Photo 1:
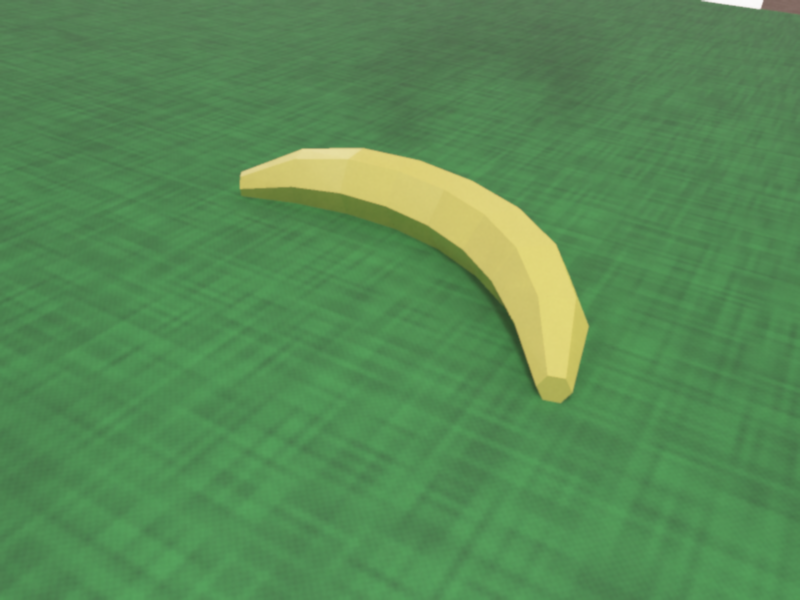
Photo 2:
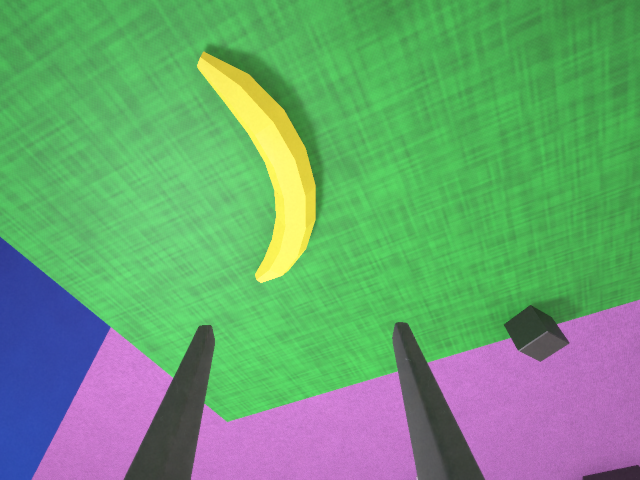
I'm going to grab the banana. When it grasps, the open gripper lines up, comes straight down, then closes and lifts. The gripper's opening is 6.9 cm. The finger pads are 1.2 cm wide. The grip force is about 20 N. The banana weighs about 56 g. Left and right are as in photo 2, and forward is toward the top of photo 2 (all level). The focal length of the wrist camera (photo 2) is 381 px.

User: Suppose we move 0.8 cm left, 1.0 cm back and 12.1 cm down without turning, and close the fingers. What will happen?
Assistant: It's held firmly, and lifts cleanly.

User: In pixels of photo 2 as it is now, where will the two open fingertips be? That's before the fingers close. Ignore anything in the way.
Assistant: [238, 196] and [344, 196]

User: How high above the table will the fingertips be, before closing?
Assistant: 0.6 cm

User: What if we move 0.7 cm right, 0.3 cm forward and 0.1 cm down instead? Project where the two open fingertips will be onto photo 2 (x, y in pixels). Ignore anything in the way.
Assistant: [231, 324] and [411, 322]

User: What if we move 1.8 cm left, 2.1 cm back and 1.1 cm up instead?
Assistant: [170, 392] and [347, 388]

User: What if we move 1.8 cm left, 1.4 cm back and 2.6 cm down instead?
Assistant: [189, 308] and [340, 306]

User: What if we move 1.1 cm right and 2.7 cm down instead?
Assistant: [249, 284] and [405, 283]
